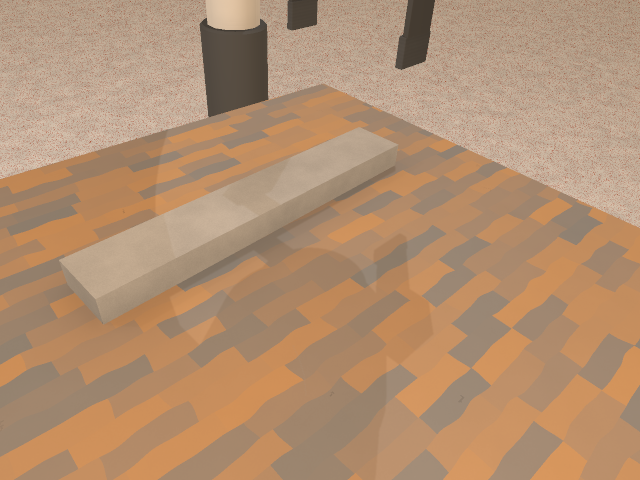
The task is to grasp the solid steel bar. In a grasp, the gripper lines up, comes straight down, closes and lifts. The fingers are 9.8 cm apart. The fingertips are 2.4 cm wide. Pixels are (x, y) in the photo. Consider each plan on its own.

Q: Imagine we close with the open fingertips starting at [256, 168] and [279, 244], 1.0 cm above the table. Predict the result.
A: It slips out of the fingers as they lift.

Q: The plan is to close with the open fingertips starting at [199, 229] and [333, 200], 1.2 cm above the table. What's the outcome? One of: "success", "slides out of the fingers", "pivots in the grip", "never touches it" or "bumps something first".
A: bumps something first
